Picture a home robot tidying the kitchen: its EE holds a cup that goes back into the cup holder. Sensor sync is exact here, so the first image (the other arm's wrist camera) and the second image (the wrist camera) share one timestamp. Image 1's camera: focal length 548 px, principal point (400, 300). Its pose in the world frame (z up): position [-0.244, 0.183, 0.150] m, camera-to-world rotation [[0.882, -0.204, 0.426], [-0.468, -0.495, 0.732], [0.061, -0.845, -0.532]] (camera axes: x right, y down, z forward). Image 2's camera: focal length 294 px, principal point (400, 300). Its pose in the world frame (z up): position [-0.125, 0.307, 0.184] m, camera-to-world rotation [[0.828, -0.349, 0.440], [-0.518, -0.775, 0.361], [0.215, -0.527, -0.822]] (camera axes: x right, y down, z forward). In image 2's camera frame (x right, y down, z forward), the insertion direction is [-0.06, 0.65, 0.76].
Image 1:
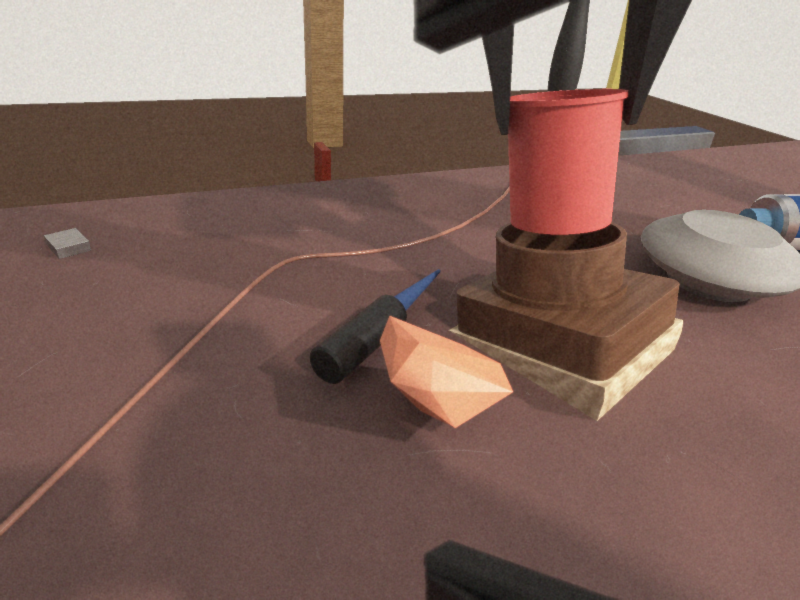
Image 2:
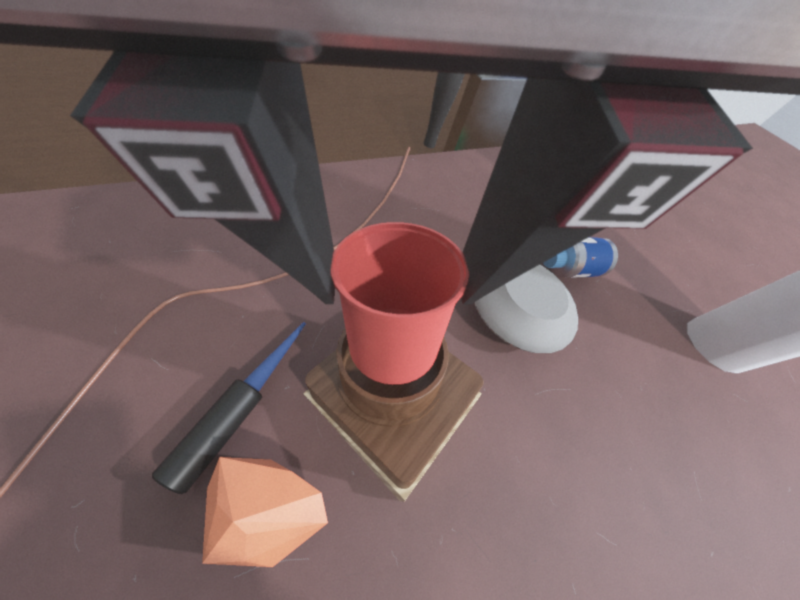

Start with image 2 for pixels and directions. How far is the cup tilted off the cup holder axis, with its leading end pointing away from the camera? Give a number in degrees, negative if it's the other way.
0
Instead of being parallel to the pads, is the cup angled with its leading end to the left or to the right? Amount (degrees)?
0°
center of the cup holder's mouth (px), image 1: (559, 232)
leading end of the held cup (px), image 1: (559, 219)
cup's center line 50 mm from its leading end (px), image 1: (563, 99)
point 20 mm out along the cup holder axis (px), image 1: (560, 187)
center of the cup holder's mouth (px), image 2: (393, 348)
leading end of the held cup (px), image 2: (393, 342)
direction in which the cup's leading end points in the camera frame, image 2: [-0.06, 0.65, 0.76]
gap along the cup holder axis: 5.5 mm
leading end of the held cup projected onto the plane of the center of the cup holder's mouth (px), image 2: (393, 348)
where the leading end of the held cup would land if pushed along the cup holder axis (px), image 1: (559, 232)
